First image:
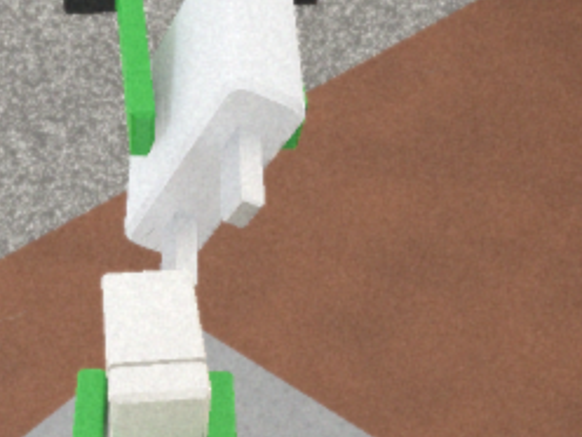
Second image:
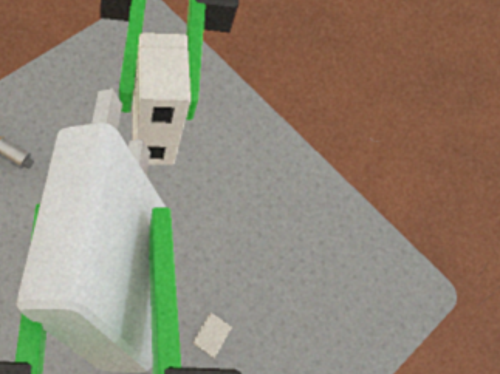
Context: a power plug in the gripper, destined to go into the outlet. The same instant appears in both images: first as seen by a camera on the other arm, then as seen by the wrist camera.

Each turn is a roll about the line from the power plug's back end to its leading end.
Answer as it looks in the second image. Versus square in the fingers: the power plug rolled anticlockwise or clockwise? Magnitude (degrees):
24 deg anticlockwise
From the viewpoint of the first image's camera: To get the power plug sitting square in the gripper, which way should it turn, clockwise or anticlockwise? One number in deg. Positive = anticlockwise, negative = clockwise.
24
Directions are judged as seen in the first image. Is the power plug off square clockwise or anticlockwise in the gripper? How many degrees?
24 deg clockwise
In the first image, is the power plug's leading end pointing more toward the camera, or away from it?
toward
